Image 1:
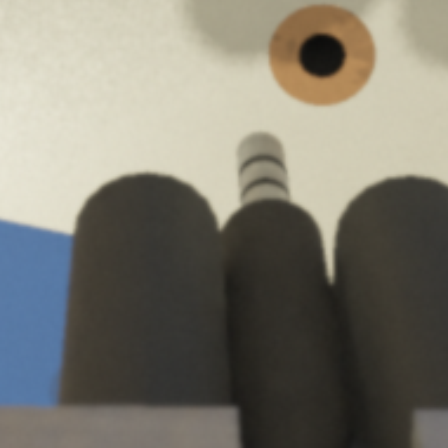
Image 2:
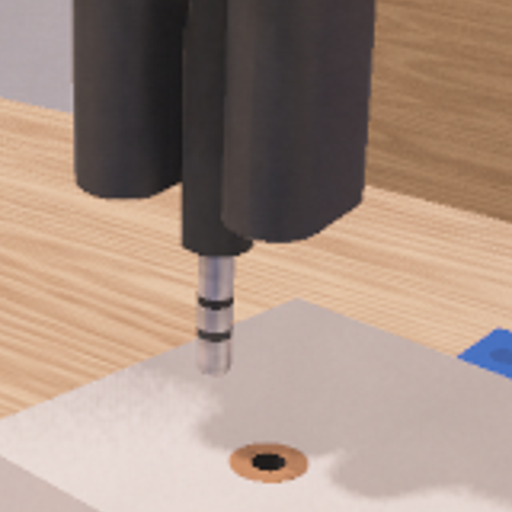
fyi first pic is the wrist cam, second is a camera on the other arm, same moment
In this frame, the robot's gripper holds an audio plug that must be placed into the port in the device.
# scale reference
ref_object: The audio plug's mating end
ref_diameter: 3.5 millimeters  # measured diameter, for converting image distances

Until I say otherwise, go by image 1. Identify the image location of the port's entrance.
(322, 55)

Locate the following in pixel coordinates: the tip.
(259, 150)

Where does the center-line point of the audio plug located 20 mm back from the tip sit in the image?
(275, 293)

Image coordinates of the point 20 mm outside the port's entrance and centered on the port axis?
(335, 160)

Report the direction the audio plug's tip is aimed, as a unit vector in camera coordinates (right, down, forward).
[0.00, -0.26, 0.96]

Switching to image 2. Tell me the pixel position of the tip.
(213, 371)

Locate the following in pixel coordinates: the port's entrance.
(268, 462)

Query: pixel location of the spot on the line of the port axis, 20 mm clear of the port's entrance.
(276, 282)

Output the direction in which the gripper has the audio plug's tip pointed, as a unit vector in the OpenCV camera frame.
[0.00, 0.86, 0.51]

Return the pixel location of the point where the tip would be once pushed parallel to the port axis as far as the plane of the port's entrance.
(210, 463)

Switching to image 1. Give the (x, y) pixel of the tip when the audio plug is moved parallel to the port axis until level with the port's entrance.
(258, 96)

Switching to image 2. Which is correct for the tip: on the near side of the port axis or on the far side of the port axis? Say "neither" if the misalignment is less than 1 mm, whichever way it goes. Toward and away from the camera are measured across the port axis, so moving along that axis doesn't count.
neither

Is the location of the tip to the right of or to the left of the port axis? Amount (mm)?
left, 5.9 mm

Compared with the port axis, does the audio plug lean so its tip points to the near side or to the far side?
far side

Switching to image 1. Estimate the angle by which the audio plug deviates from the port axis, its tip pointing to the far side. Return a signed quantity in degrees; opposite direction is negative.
-3

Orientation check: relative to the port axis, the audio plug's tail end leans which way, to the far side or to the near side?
far side
